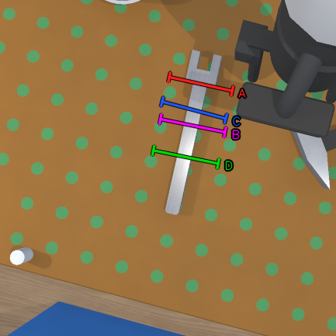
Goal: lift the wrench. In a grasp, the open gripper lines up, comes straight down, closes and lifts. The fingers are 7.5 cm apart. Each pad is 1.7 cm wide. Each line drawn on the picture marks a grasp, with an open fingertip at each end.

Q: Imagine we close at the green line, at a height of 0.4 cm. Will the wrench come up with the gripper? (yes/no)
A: yes
